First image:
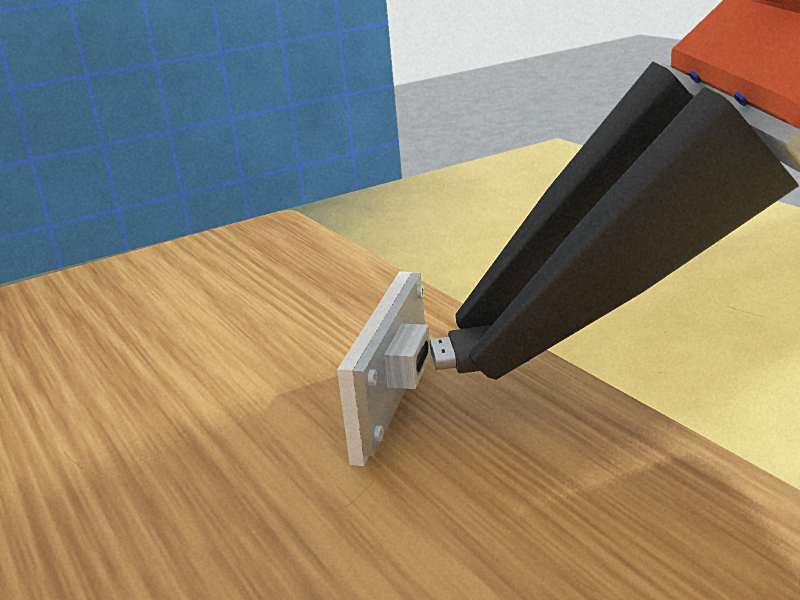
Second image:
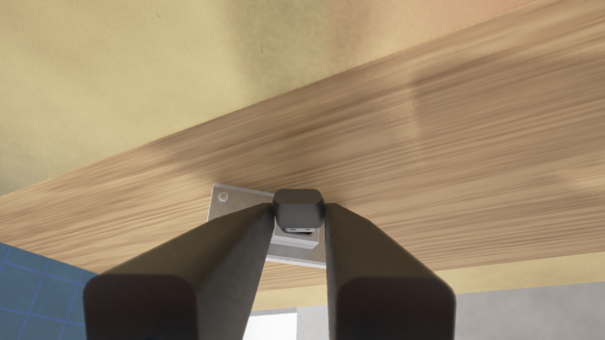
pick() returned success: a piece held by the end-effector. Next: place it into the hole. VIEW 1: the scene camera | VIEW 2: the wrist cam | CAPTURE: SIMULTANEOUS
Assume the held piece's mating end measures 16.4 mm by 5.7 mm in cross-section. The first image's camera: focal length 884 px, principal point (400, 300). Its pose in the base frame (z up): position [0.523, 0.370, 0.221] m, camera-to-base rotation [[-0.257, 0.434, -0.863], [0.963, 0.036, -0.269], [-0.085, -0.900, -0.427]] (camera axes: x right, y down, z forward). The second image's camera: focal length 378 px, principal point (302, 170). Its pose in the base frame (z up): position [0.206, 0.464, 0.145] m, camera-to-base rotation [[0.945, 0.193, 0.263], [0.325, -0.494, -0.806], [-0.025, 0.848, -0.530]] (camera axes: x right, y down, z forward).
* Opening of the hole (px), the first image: (422, 356)
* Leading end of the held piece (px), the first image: (432, 354)
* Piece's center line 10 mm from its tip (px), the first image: (460, 350)
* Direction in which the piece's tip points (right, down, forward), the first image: [-0.99, 0.13, -0.06]
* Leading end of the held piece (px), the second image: (300, 226)
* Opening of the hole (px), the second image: (297, 227)
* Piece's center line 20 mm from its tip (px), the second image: (299, 209)
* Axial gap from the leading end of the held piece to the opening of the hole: 0.0039 m
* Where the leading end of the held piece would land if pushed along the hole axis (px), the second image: (298, 229)
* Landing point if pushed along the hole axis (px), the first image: (421, 353)
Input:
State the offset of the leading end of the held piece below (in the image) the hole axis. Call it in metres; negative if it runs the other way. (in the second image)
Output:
0.0012
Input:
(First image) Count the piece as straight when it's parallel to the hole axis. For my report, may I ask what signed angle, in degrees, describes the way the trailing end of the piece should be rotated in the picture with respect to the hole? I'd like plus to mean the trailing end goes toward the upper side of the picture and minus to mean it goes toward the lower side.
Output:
-10.7°
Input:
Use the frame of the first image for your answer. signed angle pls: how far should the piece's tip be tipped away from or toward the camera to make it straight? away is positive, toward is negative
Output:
+18.2°
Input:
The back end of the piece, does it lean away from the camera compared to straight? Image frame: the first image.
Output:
Yes
